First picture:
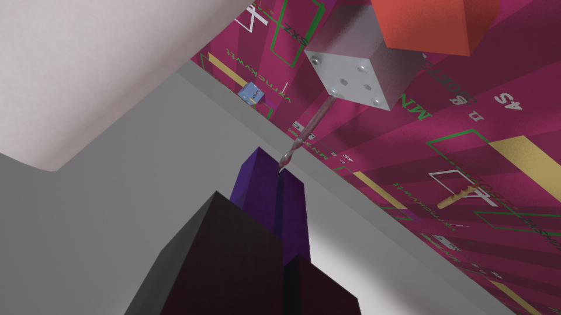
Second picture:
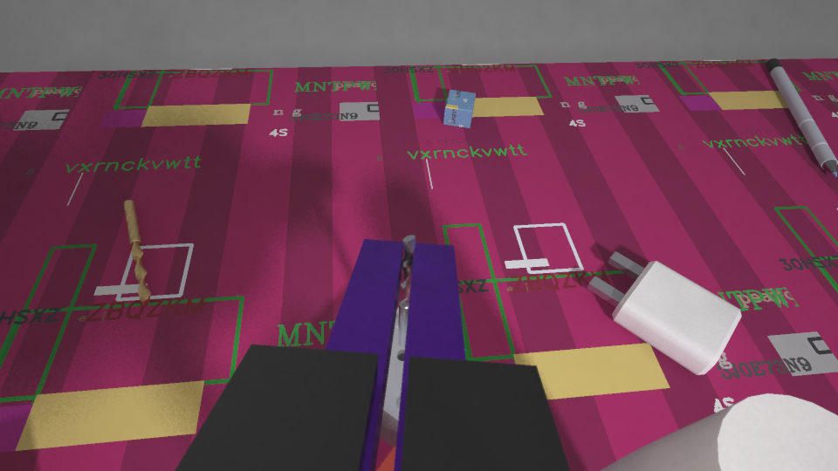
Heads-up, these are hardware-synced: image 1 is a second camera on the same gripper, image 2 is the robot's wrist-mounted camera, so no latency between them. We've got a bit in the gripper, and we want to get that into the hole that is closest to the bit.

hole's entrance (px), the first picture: (344, 82)
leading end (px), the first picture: (333, 97)
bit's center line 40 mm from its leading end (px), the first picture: (283, 162)
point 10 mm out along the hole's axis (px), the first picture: (332, 97)
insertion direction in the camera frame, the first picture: [0.60, -0.78, 0.19]
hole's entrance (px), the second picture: (402, 355)
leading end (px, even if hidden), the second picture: (403, 343)
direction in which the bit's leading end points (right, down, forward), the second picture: [-0.05, 0.66, 0.75]
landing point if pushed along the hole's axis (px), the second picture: (402, 355)
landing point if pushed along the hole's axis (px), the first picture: (344, 82)

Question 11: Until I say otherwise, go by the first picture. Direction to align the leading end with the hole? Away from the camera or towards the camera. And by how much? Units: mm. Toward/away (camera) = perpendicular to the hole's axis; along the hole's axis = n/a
0 mm
